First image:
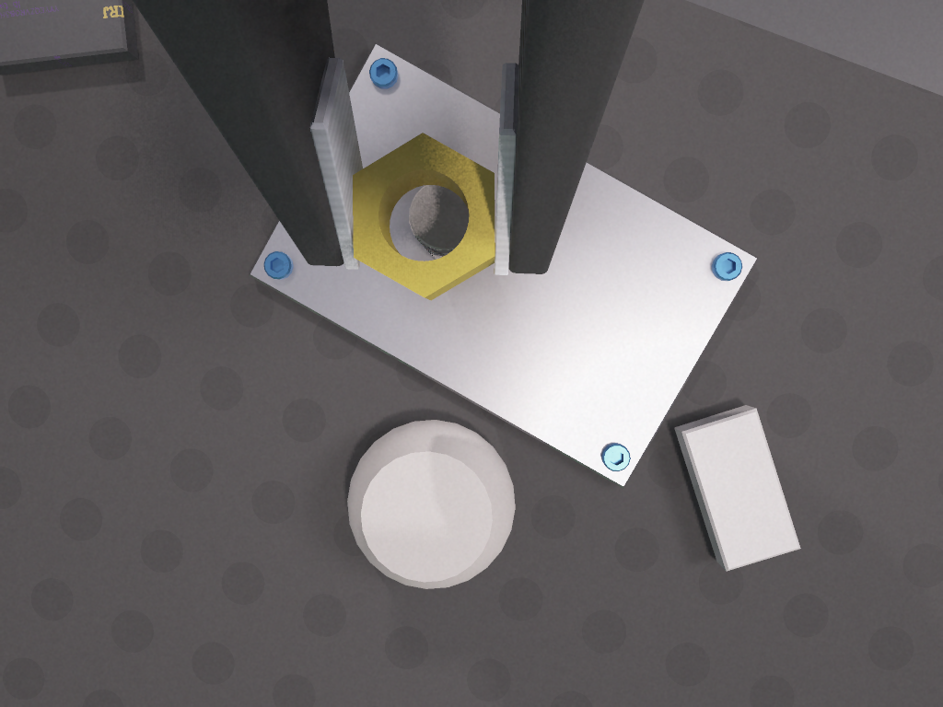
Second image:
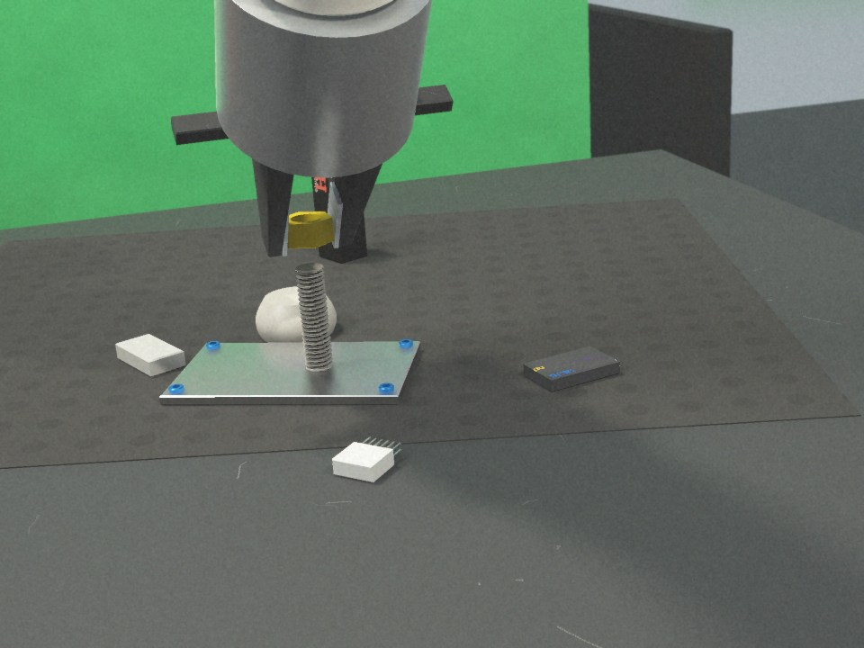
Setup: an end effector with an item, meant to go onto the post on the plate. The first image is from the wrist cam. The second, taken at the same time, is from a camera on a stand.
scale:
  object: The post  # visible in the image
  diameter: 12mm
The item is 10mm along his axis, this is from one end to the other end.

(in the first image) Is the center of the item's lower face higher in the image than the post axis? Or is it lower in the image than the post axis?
lower
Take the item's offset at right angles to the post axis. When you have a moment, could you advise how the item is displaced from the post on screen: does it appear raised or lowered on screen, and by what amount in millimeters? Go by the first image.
Lowered, 3.2 mm
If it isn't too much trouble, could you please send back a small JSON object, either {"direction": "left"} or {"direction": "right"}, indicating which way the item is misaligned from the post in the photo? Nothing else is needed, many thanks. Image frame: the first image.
{"direction": "left"}
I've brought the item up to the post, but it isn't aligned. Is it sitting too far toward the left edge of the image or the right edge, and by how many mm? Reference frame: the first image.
The left edge, 1.4 mm
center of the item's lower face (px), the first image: (430, 226)
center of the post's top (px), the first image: (444, 214)
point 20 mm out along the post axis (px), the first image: (433, 190)
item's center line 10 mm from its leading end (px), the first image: (423, 215)
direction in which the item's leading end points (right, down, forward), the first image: [0.03, -0.04, 1.00]
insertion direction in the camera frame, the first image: [0.03, -0.04, 1.00]
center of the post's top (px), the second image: (309, 266)
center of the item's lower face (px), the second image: (308, 242)
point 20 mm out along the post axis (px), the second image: (304, 219)
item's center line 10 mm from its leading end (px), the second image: (305, 218)
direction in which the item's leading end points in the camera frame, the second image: [0.06, 0.94, 0.34]
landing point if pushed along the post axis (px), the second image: (310, 264)
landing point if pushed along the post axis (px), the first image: (435, 234)
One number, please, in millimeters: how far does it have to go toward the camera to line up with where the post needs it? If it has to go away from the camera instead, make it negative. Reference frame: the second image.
+3.5 mm
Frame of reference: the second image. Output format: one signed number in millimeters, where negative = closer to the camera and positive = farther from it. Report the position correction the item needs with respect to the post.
-3.5
